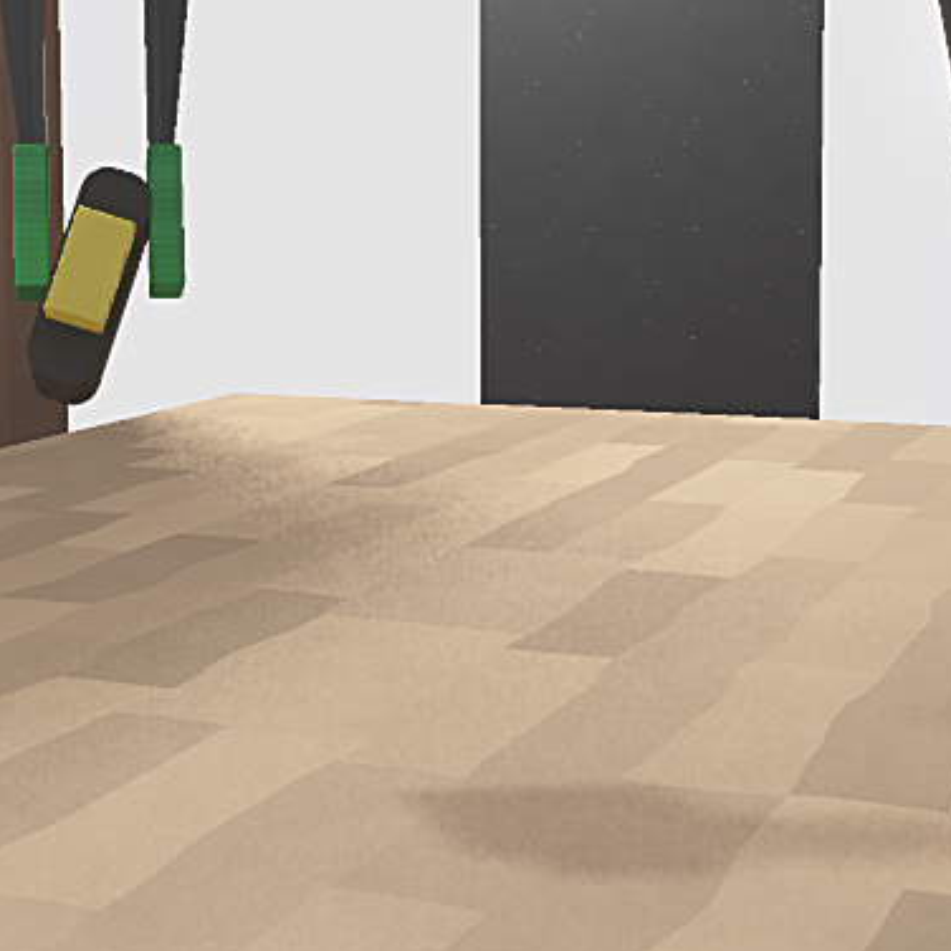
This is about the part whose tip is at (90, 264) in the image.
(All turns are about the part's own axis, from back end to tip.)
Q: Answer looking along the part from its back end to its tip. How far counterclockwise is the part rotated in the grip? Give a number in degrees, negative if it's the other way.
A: 19
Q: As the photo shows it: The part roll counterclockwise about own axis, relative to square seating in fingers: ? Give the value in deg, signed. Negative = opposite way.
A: -19
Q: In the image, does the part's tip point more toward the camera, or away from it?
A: Toward
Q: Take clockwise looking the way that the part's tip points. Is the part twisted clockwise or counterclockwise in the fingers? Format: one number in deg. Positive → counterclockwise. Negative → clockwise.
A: 19
